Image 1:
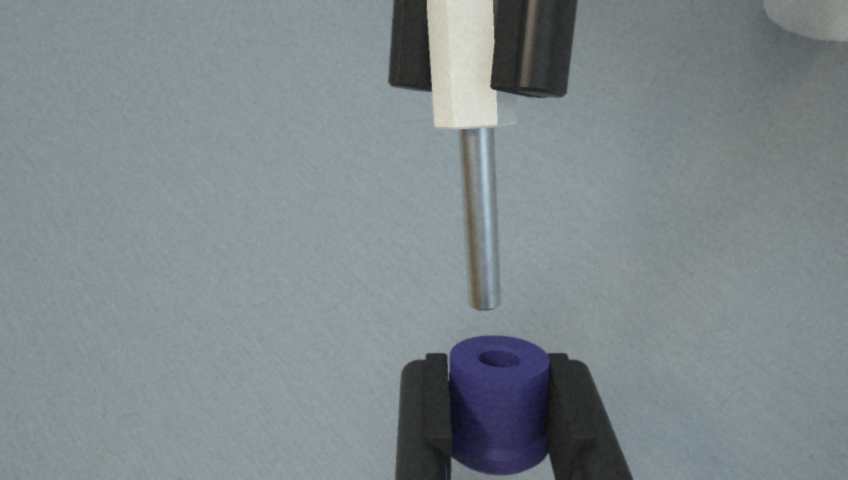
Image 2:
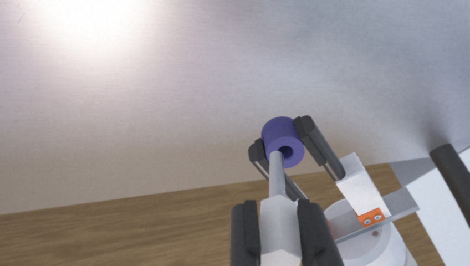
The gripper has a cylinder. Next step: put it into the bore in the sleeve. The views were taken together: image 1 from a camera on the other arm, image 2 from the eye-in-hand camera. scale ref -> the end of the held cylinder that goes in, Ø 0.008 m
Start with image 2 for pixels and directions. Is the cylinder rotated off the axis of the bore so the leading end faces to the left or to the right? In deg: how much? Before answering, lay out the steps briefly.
Leading end at (276, 156)
50 mm back along its center line: (278, 221)
If it were straight, that would be at (288, 220)
The difference has a component of 10.4 px to the left
At about 2.28 px/mm, that's 10.4 / 2.28 = 4.6 mm
Its back end leans asin(4.6 / 50) = 5° that way, so its leading end points to the right
Answer: 5° right

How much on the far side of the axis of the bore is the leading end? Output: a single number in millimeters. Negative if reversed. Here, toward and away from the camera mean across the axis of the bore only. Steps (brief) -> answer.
Image 2: leading end at (276, 156), bore at (285, 152)
Image 1: leading end at (484, 305), bore at (499, 356)
Let g be the gap along the axis, d the offset away from image 2's camera, and s the offset to the right in image 2
s ≈ -5.5 mm
In image 2 it looks 0.6 mm out along the axis: 0.57 g + 0.82 d + 0.02 s = 0.6
In image 1 it looks 11.6 mm out along the axis: 0.9 g - 0.43 d - 0.09 s = 11.6
Solving: g = 9.6 mm, d = -5.8 mm
Answer: -5.8

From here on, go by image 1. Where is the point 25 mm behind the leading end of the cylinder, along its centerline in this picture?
(479, 202)

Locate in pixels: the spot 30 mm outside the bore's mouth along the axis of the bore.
(505, 231)

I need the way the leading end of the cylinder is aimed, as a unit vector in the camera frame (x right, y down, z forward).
[0.07, 0.97, 0.23]

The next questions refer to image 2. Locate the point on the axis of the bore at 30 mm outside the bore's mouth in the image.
(292, 185)

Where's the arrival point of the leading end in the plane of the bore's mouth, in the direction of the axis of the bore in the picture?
(274, 146)

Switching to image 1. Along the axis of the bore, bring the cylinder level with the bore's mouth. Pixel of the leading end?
(482, 342)

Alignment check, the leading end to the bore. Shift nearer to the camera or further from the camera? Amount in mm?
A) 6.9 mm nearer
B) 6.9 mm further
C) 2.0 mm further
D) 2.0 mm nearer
A

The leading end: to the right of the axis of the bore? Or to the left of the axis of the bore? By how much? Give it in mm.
4.0 mm left

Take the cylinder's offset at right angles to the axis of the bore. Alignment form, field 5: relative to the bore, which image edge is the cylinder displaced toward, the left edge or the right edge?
Left edge
